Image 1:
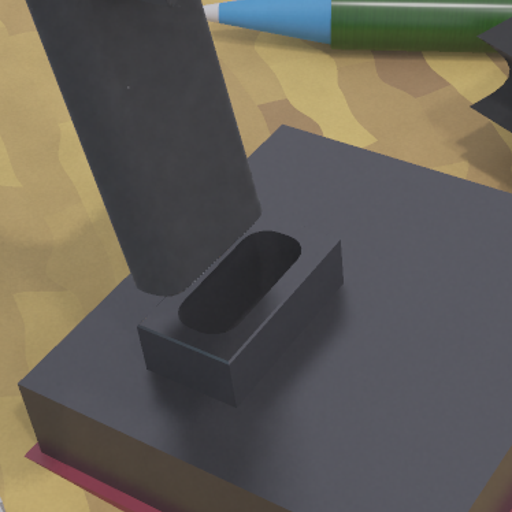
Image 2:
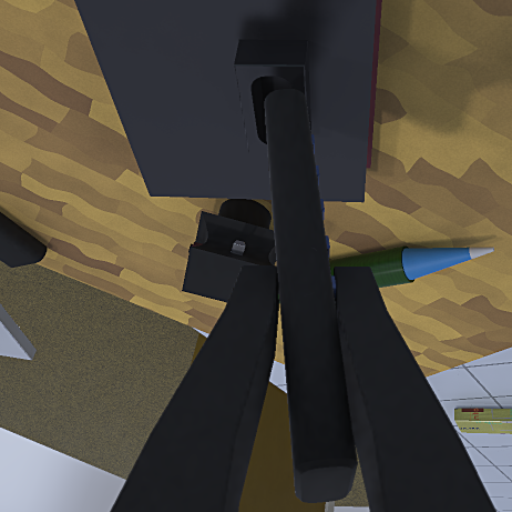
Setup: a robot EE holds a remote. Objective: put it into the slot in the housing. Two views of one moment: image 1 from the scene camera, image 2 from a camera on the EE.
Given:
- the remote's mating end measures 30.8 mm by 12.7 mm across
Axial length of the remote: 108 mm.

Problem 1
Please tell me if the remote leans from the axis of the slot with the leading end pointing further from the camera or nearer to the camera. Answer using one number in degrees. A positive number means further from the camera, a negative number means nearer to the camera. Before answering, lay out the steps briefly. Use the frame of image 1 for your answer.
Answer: Leading end at x=201, y=250
30 mm back along its center line: x=155, y=115
If it were straight, that would be at x=178, y=119
The difference has a component of 10.2 px further from the camera
At about 3.24 px/mm, that's 10.2 / 3.24 = 3.1 mm
Its tail end leans asin(3.1 / 30) = 6° that way, so its leading end points nearer to the camera
Answer: -6
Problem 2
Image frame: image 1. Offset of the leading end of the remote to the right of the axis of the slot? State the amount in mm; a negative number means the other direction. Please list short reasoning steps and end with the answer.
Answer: Leading end at x=201, y=250, slot at x=240, y=280
Gap along the axis ≈ 9.3 mm
Pushed straight in, it lands at x=207, y=286
Its miss has a component of 33.7 px to the left
Scale that way ≈ 5.08 px/mm
Offset = 33.7 / 5.08 = 6.6 mm
Answer: -6.6
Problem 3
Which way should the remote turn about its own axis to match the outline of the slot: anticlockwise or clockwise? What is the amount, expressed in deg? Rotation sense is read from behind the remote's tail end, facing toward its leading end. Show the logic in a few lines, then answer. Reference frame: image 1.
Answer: Across its leading end, its midline runs from x=154, y=294 to x=245, y=208
Matched to the slot, that would run from x=157, y=295 to x=242, y=208
So it's rolled about 2° clockwise
Answer: 2° anticlockwise
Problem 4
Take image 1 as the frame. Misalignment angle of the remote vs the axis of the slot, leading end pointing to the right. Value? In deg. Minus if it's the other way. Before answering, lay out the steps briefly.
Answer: Leading end at x=201, y=250
30 mm back along its center line: x=155, y=115
If it were straight, that would be at x=178, y=119
The difference has a component of 21.5 px to the left
At about 5.71 px/mm, that's 21.5 / 5.71 = 3.8 mm
Its tail end leans asin(3.8 / 30) = 7° that way, so its leading end points to the right
Answer: +7
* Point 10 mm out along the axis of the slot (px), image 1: x=235, y=241
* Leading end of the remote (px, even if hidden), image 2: x=285, y=123
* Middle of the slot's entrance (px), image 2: x=274, y=113
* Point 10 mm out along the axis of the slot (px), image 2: x=271, y=135
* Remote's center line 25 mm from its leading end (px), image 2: x=292, y=184
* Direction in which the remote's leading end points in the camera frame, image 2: [-0.09, -0.79, 0.60]
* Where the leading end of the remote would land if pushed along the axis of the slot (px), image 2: x=288, y=103
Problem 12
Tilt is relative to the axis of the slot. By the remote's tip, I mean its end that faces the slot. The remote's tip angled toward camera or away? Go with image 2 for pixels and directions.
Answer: away
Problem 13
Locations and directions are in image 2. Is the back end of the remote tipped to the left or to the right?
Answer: right
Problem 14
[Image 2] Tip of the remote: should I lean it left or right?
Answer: Right.
